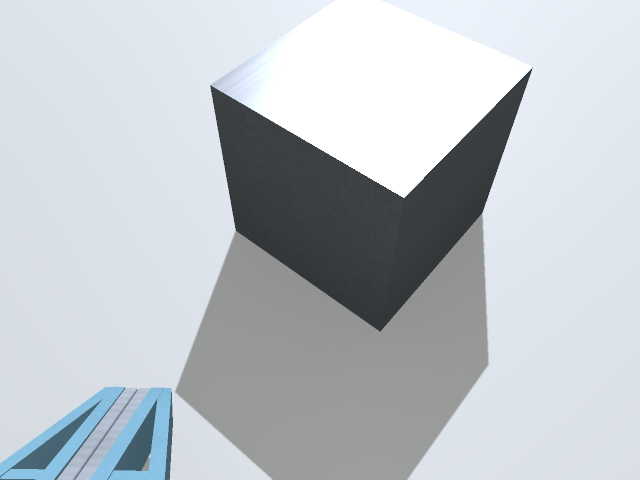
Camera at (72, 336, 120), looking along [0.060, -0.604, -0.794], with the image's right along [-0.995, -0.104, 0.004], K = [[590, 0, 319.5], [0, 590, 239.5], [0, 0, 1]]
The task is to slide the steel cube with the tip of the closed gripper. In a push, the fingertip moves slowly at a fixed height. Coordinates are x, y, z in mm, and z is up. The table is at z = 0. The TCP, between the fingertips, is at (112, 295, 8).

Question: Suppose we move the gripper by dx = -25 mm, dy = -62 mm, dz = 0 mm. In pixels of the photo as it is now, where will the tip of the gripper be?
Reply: (305, 185)

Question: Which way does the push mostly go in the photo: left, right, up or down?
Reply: up

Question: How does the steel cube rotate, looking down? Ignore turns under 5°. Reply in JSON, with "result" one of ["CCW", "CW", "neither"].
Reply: {"result": "CW"}

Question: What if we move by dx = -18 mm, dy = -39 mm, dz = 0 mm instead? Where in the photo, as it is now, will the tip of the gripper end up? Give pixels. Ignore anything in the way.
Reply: (263, 254)

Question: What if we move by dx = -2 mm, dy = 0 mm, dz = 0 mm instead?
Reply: (148, 406)

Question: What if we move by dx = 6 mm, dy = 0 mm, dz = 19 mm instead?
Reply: (80, 358)
